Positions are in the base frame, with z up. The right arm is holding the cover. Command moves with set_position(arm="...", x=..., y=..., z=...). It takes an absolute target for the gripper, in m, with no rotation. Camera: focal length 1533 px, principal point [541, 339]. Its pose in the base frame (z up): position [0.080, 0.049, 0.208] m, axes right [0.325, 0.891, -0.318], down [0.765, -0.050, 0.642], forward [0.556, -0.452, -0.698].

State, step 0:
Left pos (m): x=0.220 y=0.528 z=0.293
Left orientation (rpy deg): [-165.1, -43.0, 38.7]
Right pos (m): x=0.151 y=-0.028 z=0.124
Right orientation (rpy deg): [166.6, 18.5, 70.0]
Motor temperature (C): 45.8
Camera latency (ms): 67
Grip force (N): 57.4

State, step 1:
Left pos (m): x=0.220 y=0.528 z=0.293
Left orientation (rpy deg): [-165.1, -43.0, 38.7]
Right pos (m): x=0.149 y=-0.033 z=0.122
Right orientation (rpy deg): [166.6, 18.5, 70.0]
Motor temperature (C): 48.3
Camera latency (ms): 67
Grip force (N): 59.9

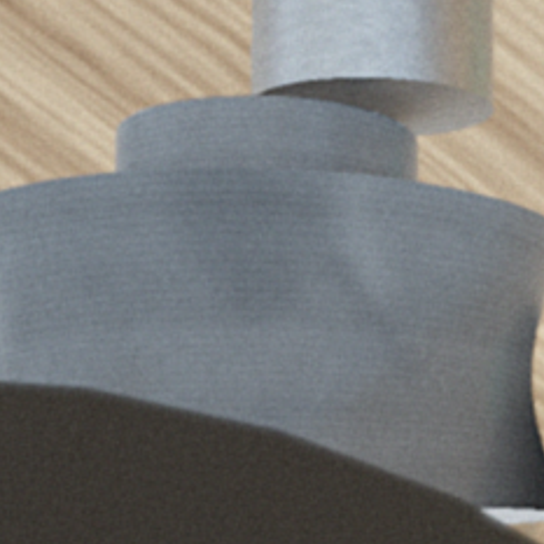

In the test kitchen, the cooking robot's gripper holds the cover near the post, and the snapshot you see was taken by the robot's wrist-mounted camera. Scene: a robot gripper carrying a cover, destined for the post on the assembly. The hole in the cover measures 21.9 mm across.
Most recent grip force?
59.9 N
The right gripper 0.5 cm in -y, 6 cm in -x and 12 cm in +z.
set_position(arm="right", x=0.089, y=-0.038, z=0.242)
